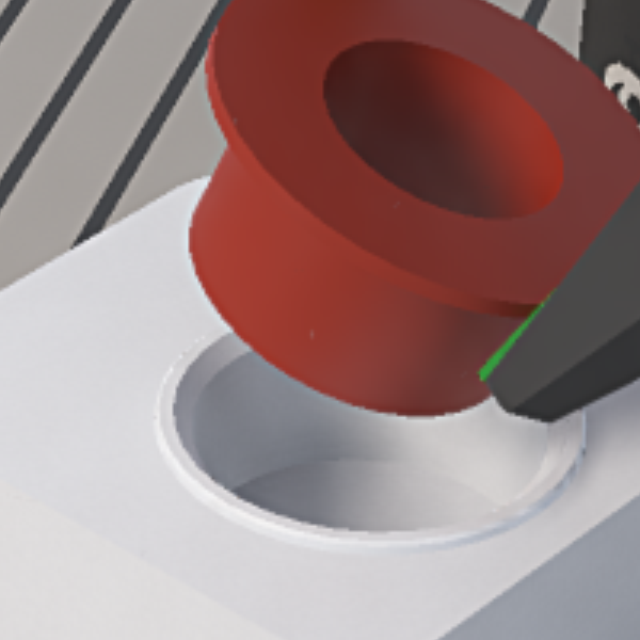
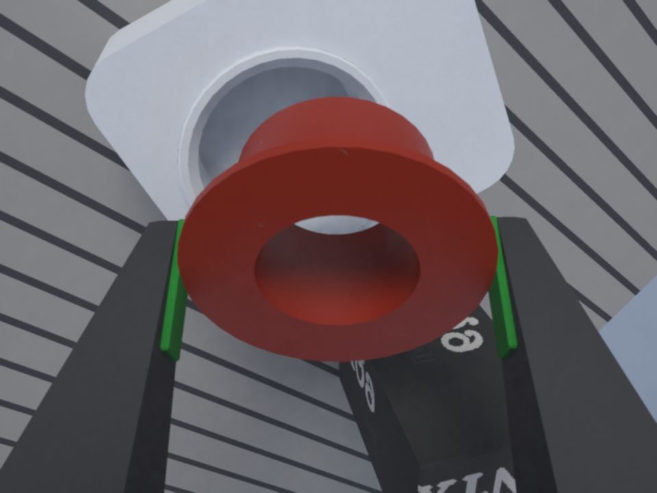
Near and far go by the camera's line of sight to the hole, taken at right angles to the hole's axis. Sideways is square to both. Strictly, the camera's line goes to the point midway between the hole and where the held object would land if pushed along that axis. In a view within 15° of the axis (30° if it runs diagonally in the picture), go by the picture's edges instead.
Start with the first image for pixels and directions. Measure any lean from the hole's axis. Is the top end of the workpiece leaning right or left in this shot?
Right.
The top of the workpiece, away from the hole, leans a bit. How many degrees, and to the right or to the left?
21° to the right
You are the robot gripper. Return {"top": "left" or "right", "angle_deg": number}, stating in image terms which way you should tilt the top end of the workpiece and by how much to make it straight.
{"top": "left", "angle_deg": 21}
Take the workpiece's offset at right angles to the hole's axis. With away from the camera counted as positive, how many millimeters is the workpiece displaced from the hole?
5.4 mm
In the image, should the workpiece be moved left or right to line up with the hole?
Right
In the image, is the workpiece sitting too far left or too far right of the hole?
Left
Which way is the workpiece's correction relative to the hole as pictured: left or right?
Right
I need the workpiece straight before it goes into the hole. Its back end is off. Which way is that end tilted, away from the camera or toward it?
Toward the camera.
